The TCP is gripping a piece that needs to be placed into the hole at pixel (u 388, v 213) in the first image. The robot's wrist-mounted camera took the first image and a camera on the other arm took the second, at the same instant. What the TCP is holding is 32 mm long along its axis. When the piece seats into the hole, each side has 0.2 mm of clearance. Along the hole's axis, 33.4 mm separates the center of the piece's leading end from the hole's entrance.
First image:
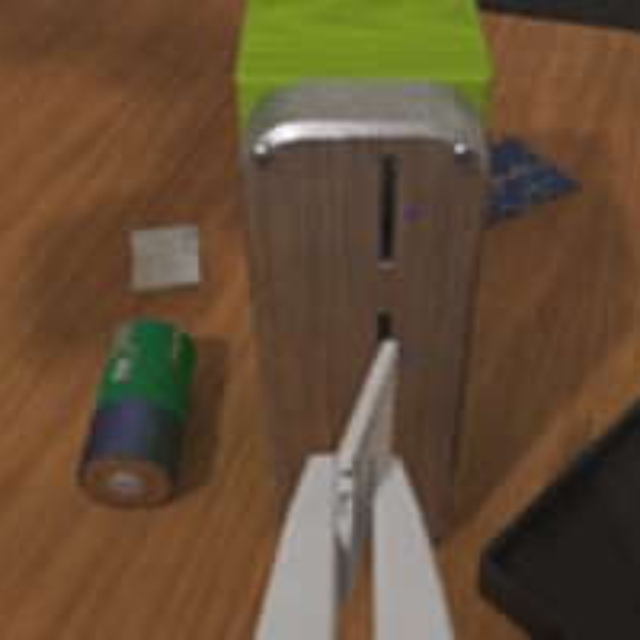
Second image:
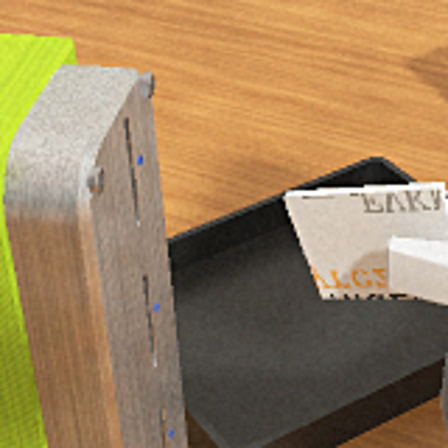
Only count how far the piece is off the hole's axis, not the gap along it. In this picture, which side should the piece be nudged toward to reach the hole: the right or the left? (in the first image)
It should be nudged toward the right.

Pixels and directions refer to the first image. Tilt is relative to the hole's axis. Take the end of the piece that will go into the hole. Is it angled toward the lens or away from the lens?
Away from the lens

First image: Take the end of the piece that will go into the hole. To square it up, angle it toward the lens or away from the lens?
Toward the lens

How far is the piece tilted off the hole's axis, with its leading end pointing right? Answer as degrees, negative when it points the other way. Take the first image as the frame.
11

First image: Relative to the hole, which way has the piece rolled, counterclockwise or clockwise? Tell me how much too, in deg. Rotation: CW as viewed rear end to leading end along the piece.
0°

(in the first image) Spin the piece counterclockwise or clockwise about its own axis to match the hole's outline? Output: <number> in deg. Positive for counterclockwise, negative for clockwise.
0

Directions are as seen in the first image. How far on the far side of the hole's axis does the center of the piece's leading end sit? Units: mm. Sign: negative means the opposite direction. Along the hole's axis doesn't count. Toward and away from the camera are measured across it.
13

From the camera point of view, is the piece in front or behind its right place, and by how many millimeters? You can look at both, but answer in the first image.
Behind, 13 mm
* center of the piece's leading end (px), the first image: (387, 406)
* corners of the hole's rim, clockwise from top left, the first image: (382, 155), (397, 155), (393, 265), (379, 265)
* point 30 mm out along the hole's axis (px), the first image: (394, 333)
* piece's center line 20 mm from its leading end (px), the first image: (361, 478)
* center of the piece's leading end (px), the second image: (304, 246)
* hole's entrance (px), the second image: (133, 172)
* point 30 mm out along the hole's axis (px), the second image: (286, 184)
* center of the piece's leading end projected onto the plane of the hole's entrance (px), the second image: (138, 231)
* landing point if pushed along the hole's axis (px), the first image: (381, 270)
